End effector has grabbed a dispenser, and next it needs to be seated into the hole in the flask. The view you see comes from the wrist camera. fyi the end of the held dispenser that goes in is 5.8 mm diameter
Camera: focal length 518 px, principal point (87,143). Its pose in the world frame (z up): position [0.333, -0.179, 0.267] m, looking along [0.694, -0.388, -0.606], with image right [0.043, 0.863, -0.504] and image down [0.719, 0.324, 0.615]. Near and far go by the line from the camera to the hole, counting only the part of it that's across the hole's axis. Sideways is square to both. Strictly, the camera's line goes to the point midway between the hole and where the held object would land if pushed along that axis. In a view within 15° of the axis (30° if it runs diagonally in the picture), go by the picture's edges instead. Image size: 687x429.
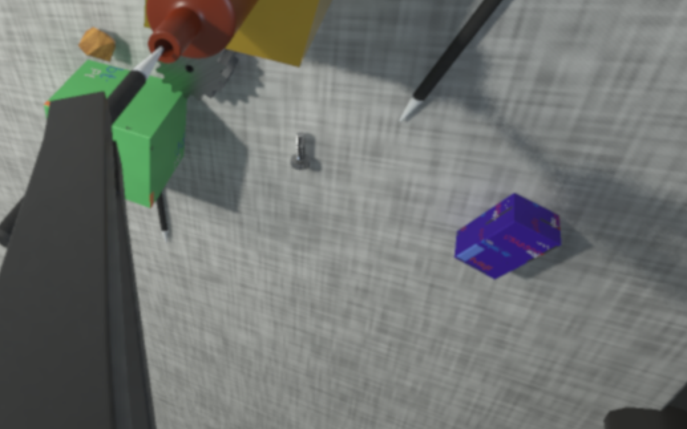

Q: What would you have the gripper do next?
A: It's lined up and straight, so push it straight in.

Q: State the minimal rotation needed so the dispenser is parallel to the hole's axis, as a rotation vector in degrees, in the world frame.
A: [0, 0, 0]

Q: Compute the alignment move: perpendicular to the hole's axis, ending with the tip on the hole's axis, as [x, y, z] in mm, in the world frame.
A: [0.6, 0.2, 0.0]
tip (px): (161,48)
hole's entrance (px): (163,48)
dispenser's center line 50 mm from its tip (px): (85,140)
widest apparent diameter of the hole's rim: 22 px
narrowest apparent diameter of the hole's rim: 17 px
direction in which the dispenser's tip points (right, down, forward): [0.50, -0.62, 0.61]
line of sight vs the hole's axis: 39°
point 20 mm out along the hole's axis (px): (137,80)
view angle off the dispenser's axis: 40°
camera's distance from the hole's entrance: 17.9 cm
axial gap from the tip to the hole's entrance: 1.6 mm
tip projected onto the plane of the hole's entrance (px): (163,46)
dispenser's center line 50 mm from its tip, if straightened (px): (85,140)
